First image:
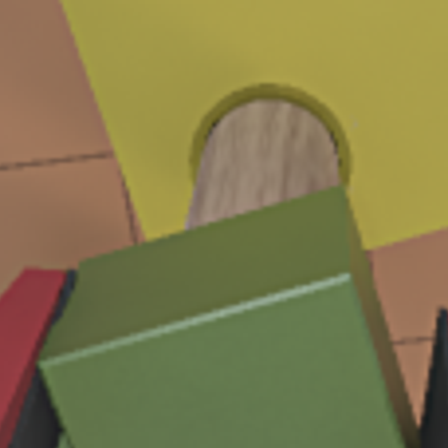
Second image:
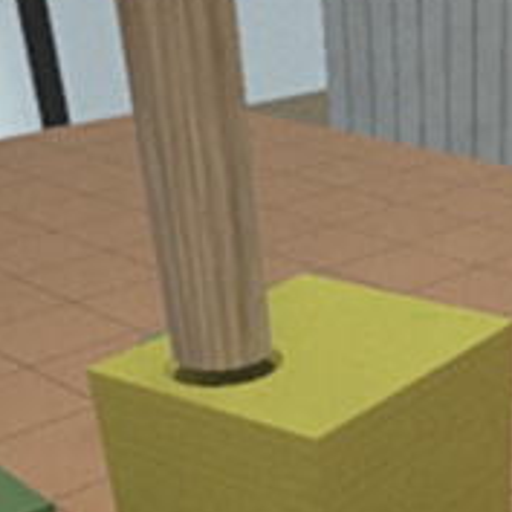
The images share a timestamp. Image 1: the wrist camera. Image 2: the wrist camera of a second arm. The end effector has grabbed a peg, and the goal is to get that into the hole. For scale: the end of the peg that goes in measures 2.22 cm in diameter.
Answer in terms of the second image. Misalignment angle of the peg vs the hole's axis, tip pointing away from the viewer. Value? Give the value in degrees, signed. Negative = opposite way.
0
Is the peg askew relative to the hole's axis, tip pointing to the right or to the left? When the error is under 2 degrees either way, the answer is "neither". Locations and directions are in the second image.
neither
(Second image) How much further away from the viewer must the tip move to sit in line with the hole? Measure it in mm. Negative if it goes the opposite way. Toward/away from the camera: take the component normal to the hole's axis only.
-0.1
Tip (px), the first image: (270, 167)
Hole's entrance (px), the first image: (270, 164)
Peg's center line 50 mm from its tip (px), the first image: (260, 268)
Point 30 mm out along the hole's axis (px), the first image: (264, 218)
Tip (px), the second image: (222, 350)
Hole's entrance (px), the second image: (223, 362)
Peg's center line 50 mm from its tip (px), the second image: (189, 106)
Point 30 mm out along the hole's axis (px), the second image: (204, 225)
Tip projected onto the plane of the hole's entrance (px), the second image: (224, 362)
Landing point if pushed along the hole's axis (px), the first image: (270, 163)
